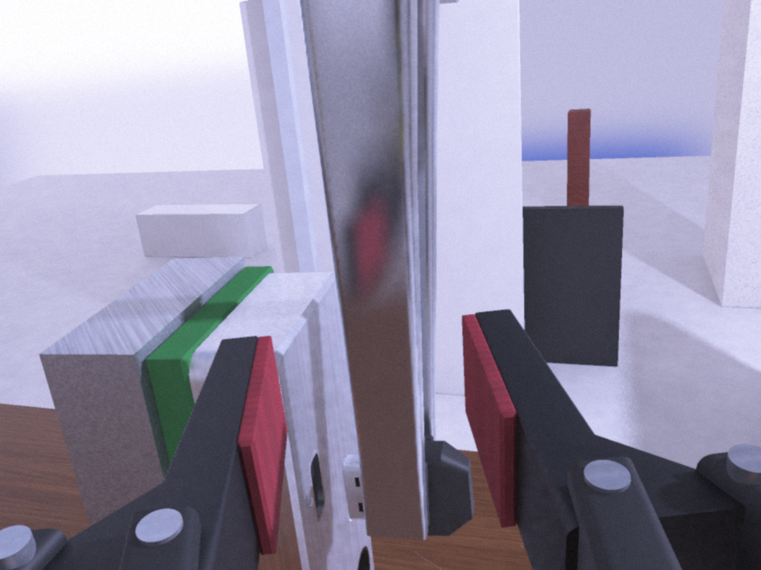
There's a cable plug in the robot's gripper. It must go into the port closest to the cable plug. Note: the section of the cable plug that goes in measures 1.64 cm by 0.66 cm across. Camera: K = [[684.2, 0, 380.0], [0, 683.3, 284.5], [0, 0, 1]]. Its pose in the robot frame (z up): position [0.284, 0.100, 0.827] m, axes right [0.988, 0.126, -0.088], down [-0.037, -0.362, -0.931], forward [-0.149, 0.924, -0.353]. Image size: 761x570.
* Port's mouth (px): x=317, y=485
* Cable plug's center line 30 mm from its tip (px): x=466, y=488
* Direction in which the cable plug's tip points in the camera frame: [-0.97, 0.05, 0.22]
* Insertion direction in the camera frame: [-0.98, 0.02, 0.20]
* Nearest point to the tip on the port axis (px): x=347, y=486
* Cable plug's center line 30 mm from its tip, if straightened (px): x=467, y=492
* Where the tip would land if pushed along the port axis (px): x=318, y=485

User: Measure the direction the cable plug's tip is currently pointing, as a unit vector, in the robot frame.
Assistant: [-1.00, 0.06, -0.04]

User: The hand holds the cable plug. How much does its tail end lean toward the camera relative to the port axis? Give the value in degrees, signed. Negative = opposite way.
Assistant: +1

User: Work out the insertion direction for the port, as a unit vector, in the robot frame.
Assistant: [-1.00, 0.06, 0.00]

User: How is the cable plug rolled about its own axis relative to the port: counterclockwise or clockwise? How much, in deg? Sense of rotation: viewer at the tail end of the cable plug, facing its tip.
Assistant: Clockwise, 5°

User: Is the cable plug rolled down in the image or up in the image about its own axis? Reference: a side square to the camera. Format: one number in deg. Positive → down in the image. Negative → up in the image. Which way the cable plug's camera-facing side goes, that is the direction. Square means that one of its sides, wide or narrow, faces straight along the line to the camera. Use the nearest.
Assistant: +33

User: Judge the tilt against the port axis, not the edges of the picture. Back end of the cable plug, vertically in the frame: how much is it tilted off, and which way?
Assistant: 2°, up

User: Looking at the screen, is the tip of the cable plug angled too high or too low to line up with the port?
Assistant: Too low
